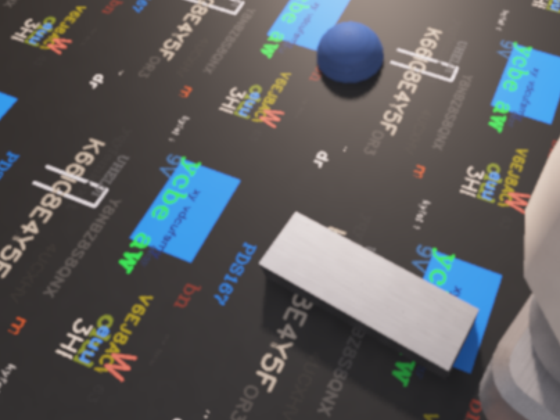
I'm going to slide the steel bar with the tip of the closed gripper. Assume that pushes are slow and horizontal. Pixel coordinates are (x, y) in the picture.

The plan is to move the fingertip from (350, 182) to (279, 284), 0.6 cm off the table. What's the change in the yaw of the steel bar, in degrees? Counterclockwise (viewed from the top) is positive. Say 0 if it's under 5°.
37
